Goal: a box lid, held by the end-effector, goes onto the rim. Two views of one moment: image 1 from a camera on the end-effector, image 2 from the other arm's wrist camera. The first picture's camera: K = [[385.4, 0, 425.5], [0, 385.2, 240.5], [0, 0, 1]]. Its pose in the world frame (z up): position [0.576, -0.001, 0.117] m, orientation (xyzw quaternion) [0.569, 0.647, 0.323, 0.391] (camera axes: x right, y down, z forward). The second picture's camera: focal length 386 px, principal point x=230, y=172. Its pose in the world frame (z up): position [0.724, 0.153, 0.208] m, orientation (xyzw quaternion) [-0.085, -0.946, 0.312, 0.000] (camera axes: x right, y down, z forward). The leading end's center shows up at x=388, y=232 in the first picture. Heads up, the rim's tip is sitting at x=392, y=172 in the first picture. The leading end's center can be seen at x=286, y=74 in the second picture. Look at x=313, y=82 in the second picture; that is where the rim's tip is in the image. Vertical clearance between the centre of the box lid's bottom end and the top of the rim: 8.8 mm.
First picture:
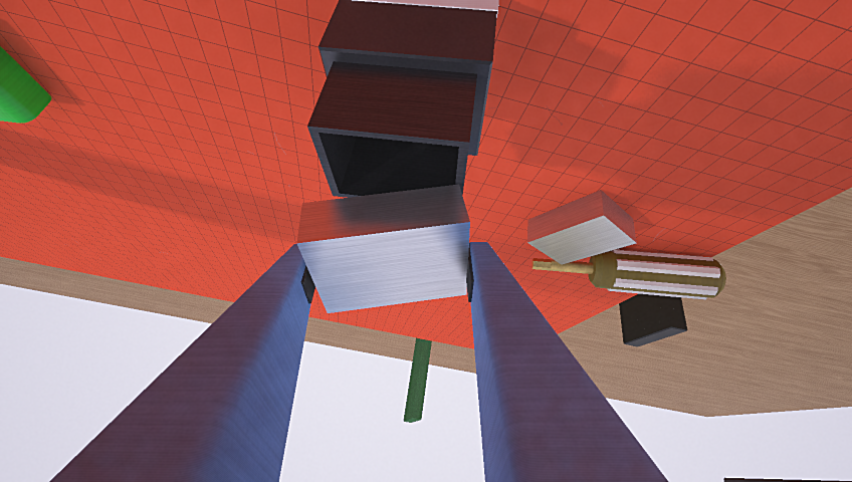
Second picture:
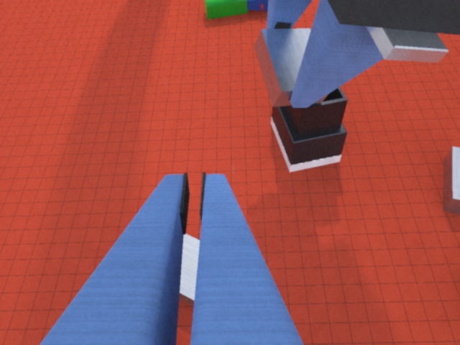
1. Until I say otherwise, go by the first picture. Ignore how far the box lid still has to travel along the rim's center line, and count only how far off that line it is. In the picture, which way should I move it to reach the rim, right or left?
left
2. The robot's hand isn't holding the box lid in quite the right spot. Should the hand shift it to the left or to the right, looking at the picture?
It should shift it to the left.
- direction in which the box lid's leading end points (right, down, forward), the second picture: [-0.23, 0.40, 0.89]
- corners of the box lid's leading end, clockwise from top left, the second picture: x=253, y=47, x=300, y=45, x=321, y=103, x=272, y=107
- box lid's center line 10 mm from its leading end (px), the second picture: x=293, y=63
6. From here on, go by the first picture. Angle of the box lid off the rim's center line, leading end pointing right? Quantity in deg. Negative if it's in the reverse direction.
-12
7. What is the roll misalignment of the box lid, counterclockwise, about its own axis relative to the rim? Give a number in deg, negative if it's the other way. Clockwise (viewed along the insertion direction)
2
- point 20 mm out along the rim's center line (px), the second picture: x=317, y=54
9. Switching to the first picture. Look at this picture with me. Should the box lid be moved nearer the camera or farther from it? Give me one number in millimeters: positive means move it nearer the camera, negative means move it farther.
+16.1 mm
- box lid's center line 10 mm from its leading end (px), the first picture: x=390, y=259
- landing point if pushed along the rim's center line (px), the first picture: x=393, y=207
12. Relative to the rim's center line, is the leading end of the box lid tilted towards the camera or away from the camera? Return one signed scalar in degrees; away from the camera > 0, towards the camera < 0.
17
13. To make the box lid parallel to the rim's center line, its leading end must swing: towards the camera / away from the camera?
towards
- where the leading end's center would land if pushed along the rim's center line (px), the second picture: x=285, y=86
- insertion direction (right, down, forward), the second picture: [0.05, 0.59, 0.81]
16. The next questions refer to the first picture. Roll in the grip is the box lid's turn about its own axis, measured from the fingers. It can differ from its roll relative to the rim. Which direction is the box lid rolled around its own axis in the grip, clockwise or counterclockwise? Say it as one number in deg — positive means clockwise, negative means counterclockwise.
-2
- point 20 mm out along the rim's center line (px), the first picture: x=376, y=238
